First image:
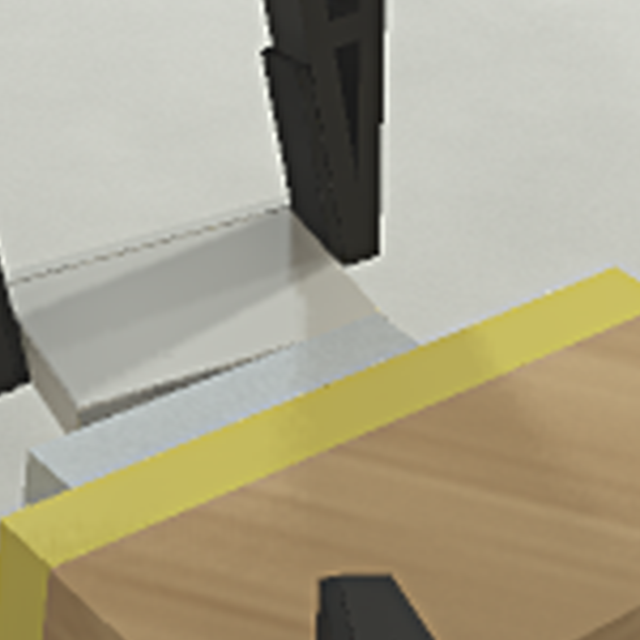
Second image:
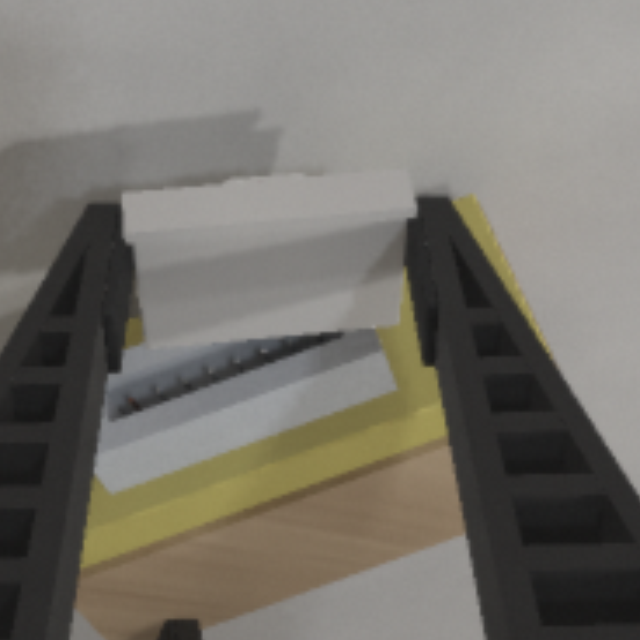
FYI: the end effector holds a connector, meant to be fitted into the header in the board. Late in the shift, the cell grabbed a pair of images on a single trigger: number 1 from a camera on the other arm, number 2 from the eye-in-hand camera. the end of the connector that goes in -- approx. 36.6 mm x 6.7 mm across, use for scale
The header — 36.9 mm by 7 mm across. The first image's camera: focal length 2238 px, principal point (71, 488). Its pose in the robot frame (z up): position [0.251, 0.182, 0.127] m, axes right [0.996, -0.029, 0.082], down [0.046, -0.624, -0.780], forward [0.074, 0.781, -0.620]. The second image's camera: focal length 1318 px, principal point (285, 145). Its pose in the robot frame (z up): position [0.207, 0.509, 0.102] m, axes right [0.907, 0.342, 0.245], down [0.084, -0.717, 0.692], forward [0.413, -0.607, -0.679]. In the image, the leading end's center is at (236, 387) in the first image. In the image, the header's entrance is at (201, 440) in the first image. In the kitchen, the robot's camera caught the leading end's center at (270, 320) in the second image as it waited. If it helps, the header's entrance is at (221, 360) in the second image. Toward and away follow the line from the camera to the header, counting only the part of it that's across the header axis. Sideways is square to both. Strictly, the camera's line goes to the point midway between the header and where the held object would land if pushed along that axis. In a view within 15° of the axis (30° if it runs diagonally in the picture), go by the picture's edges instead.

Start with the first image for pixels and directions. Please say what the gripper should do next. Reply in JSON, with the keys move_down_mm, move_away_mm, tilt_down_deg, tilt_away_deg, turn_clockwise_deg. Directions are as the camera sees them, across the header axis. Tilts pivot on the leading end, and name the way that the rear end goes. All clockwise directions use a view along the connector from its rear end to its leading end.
{"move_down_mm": 6.6, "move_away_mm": -6.5, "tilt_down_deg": 10, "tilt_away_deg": -11, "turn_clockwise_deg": -8}
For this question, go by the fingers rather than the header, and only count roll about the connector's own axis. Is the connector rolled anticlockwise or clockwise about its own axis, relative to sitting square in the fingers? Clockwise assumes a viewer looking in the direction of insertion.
anticlockwise
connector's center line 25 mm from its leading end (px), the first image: (141, 265)
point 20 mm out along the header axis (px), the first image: (84, 344)
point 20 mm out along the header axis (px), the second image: (179, 286)
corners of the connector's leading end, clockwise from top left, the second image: (143, 313), (391, 290), (399, 326), (145, 350)
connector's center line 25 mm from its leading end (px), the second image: (268, 204)
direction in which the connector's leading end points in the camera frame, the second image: [0.00, 0.71, 0.71]
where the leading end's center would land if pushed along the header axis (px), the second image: (280, 339)
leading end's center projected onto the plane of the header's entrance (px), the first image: (269, 413)
